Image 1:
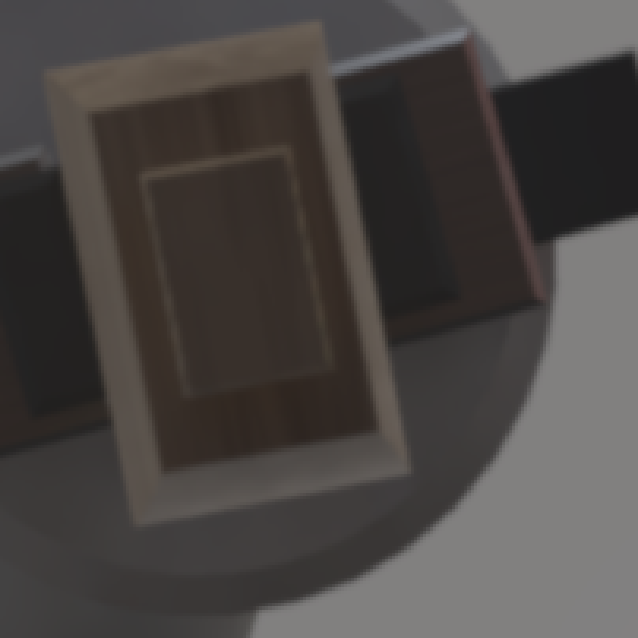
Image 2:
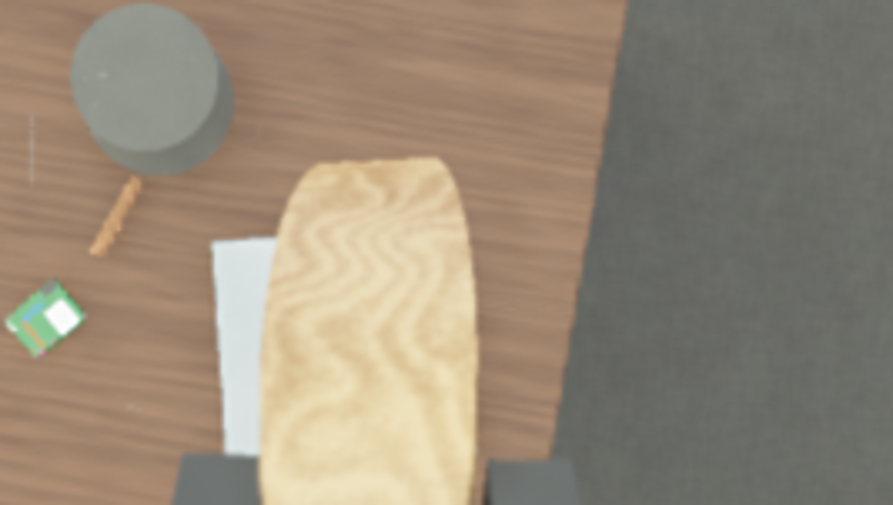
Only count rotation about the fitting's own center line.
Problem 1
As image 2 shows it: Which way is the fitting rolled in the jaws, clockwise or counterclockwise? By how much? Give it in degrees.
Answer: 5 deg counterclockwise
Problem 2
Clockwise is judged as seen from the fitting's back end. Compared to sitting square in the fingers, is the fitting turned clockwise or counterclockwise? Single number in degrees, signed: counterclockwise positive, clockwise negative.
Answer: +5
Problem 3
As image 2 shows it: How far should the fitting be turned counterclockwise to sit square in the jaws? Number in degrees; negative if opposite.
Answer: -5
